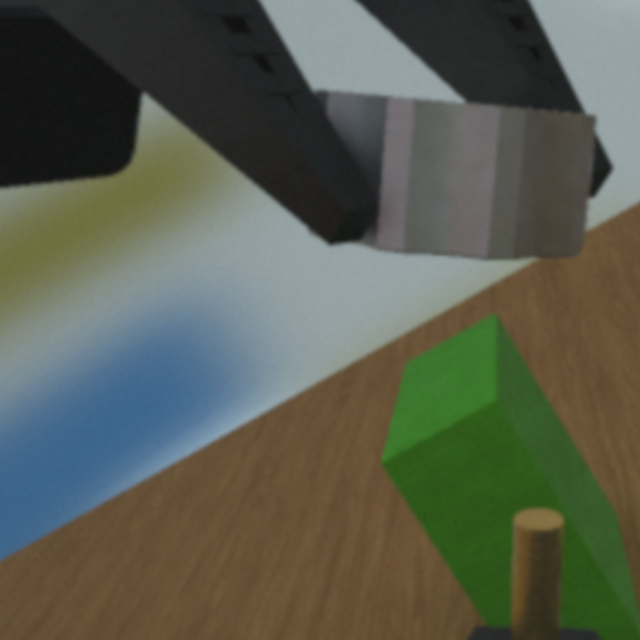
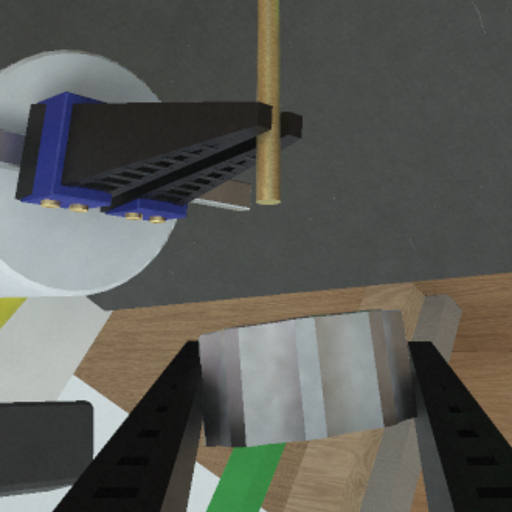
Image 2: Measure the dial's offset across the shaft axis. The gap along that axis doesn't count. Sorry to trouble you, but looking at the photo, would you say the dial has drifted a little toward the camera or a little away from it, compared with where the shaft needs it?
toward
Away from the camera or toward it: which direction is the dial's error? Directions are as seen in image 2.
Toward the camera.
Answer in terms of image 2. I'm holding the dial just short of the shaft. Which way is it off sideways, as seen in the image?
Right.
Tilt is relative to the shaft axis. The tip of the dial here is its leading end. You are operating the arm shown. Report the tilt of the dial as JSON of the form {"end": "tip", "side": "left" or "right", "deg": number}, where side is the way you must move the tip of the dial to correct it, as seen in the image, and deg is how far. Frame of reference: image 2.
{"end": "tip", "side": "right", "deg": 5}
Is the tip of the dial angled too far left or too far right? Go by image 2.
Too far left
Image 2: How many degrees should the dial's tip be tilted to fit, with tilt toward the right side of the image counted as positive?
5°
